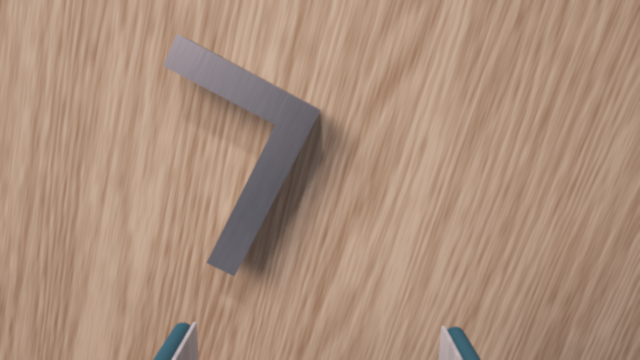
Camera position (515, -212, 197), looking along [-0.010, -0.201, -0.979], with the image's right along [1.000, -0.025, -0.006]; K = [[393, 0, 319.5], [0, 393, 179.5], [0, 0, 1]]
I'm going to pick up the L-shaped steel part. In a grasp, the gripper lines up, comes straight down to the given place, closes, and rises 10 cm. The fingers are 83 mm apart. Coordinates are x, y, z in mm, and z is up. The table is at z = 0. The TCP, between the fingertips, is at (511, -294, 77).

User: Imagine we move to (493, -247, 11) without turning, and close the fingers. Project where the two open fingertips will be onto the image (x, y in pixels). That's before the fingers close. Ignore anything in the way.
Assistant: (192, 172) and (364, 175)

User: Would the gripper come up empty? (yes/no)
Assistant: no

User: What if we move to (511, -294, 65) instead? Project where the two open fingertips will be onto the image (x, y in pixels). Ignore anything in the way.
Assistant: (207, 321) and (430, 324)

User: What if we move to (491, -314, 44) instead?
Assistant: (177, 337) and (368, 340)
